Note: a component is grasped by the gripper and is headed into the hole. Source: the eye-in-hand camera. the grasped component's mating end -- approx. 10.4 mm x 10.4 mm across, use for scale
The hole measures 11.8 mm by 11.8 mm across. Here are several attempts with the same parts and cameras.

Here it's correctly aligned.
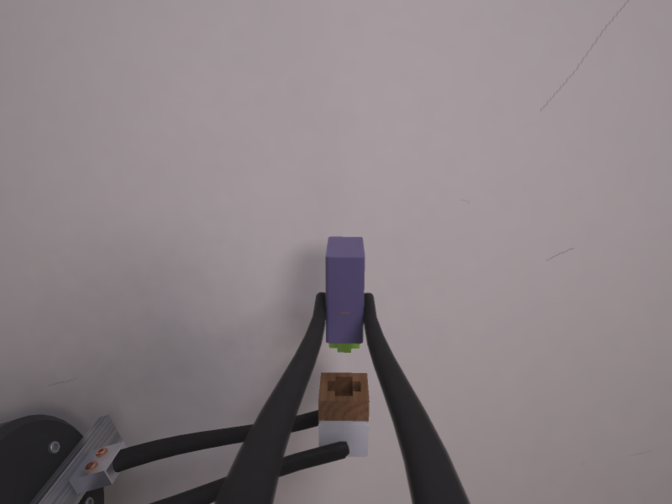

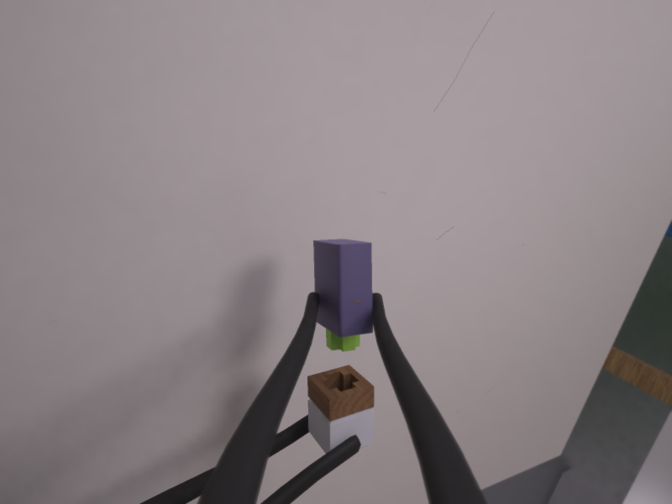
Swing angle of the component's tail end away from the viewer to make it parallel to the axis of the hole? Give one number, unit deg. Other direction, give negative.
-9

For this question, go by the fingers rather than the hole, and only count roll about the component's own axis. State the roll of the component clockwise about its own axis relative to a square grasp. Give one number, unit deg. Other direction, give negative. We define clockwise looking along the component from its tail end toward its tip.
-24

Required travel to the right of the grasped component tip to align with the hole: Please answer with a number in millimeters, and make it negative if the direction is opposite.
-1.0

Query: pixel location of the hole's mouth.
(340, 381)

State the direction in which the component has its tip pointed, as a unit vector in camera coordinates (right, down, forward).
[0.02, 1.00, 0.09]

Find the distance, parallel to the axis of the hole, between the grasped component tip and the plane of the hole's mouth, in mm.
14.1 mm

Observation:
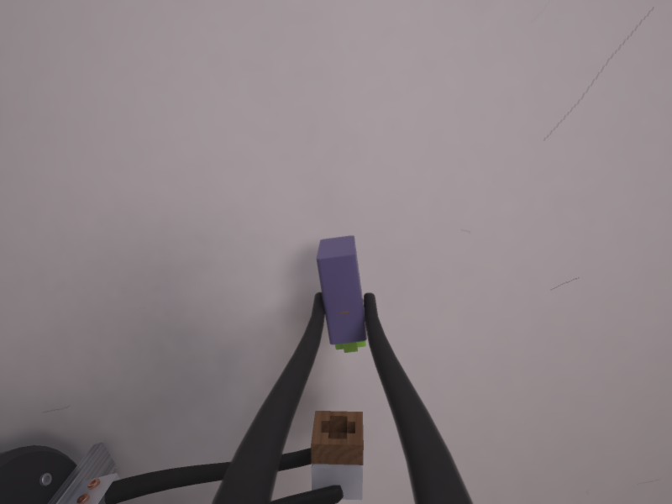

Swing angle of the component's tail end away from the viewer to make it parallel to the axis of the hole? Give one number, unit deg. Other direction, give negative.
-1

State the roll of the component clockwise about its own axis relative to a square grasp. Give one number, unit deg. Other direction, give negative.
0

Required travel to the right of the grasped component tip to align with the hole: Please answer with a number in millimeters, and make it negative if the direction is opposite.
-4.1

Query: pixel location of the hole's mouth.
(338, 426)

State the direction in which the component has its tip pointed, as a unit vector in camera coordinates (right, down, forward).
[0.14, 0.95, 0.27]

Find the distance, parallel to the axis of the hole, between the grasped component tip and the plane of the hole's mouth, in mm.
27.1 mm

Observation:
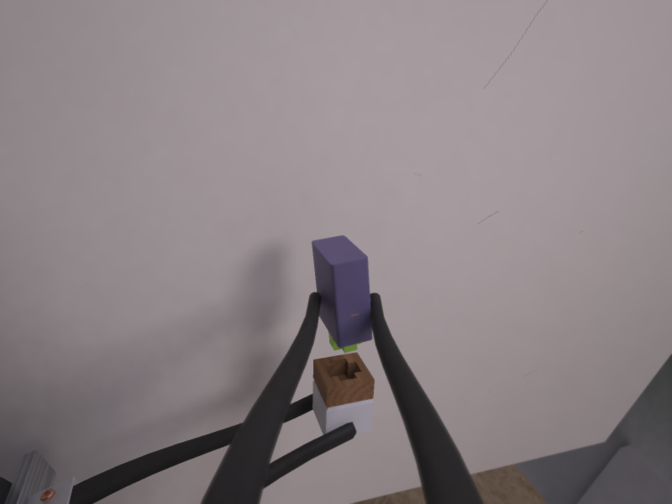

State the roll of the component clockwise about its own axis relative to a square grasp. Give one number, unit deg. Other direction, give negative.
-19

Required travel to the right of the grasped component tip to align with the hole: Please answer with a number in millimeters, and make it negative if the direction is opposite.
-0.6

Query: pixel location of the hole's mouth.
(343, 369)

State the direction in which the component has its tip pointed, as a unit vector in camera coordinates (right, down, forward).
[0.07, 0.93, 0.36]

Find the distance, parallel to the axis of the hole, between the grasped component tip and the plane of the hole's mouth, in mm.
10.7 mm

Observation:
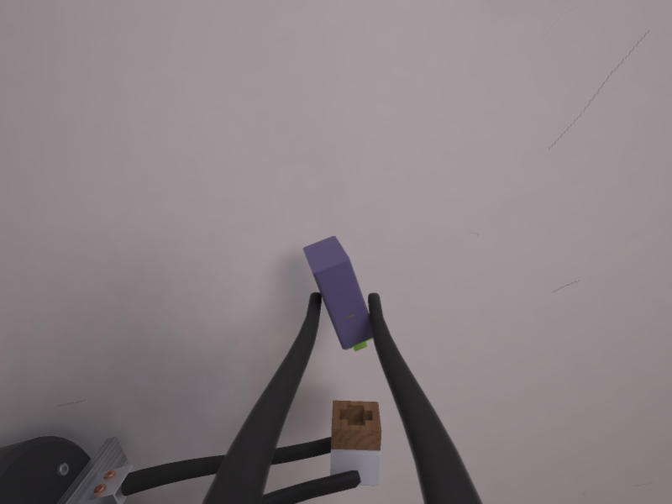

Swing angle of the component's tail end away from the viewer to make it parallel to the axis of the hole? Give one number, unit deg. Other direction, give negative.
11

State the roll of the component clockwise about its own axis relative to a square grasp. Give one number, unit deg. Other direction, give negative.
-14

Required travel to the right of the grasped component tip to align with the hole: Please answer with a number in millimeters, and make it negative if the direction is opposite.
0.5

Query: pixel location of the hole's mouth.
(356, 414)

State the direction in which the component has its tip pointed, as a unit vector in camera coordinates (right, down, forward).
[0.31, 0.87, 0.39]

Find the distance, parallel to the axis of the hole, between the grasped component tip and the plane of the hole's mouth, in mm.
28.1 mm

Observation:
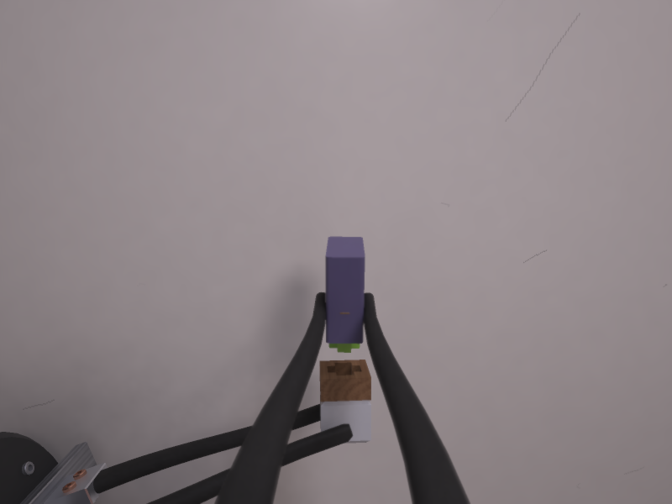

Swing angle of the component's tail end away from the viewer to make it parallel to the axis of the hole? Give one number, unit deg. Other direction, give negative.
10

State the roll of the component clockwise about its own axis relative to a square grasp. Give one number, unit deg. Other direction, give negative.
0

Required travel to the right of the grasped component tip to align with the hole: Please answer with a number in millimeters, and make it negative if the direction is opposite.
-0.1

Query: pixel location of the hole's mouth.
(344, 368)

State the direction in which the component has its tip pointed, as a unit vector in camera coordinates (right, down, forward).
[-0.01, 0.96, 0.29]

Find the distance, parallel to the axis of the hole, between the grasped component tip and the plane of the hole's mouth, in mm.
10.0 mm

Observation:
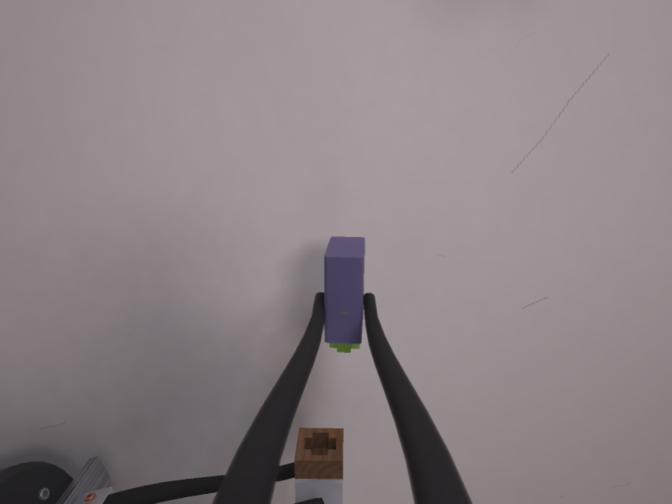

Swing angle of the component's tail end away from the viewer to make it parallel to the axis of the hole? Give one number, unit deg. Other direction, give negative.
0

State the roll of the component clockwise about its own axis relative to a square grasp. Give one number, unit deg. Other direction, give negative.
3

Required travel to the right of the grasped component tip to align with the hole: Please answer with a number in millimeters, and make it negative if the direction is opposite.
-8.8

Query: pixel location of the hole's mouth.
(320, 443)

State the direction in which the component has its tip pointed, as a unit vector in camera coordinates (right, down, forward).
[-0.01, 0.96, 0.29]

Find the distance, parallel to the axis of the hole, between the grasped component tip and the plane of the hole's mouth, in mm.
40.4 mm

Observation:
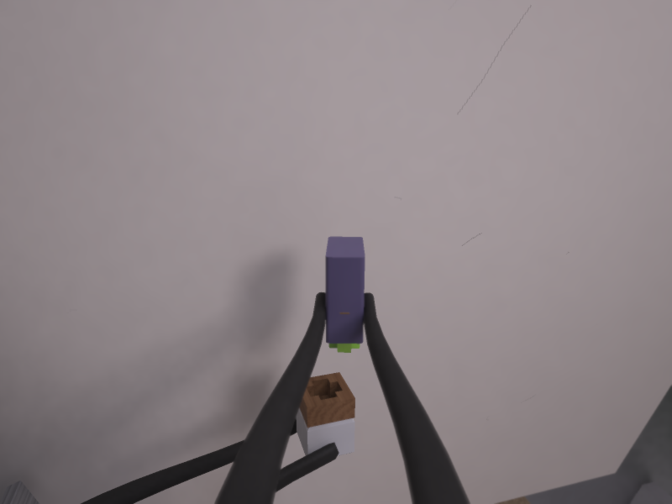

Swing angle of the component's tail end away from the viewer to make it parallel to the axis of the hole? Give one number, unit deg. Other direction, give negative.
0

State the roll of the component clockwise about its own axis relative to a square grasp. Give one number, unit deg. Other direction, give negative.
0

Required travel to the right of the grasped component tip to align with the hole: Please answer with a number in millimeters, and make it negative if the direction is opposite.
-7.0

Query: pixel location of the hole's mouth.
(324, 388)

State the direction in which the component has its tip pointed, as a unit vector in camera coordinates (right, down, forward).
[-0.01, 0.96, 0.29]

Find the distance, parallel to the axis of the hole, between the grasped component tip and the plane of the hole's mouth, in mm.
17.8 mm
